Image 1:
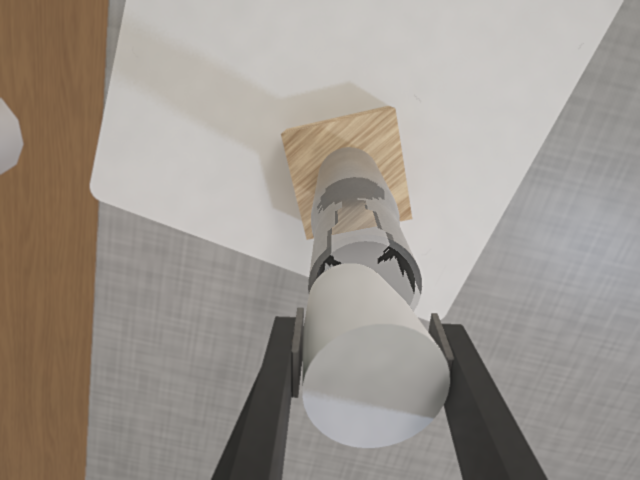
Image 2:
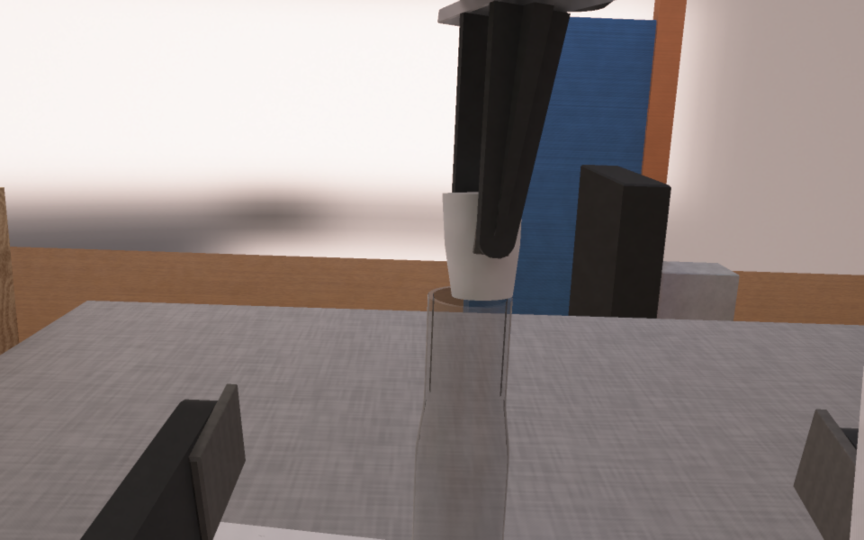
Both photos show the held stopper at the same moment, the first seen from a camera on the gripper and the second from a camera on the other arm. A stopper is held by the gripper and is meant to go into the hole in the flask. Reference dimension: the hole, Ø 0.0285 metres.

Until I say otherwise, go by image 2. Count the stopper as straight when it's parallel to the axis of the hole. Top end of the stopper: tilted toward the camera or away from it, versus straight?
Away
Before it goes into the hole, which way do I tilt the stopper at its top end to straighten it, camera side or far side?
Camera side
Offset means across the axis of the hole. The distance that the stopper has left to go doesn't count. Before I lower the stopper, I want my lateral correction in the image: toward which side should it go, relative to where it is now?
The left.
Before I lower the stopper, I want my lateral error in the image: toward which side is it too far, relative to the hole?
The right.
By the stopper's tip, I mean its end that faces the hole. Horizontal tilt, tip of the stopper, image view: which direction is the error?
Right
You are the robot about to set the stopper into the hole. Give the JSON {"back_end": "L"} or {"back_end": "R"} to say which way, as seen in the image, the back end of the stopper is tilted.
{"back_end": "L"}
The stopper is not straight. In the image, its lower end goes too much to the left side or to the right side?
right
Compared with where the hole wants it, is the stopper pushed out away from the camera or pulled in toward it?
Pulled in
